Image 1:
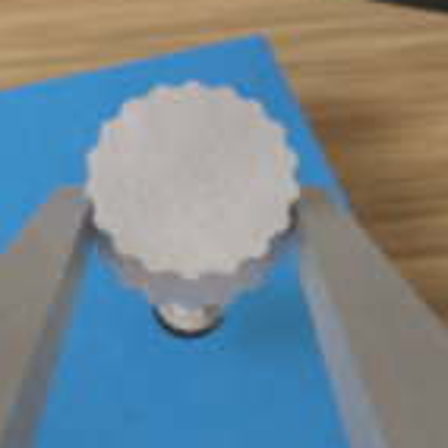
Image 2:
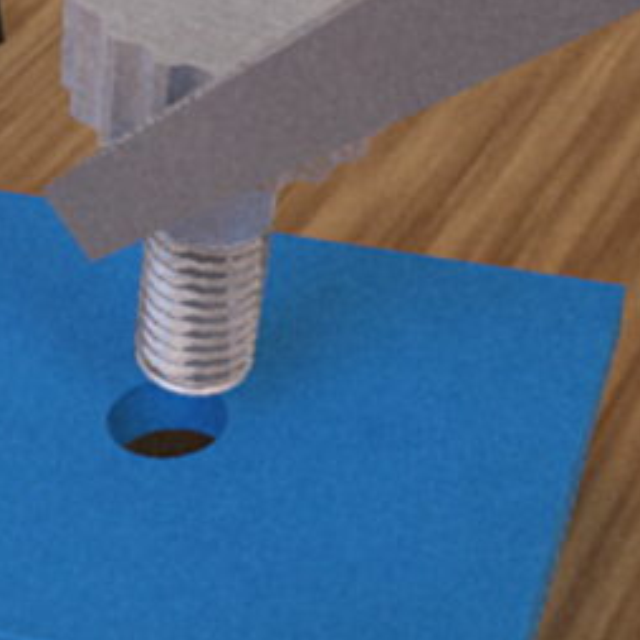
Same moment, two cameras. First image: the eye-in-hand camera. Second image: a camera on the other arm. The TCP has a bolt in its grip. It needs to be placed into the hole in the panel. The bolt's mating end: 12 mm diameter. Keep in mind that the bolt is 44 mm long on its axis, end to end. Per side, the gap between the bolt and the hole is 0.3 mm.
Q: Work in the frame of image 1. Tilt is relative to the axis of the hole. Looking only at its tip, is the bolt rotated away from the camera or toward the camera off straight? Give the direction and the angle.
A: Away from the camera, 10.1°
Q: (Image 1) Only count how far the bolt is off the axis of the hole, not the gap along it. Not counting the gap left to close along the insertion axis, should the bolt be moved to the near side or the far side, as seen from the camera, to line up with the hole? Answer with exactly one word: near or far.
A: far
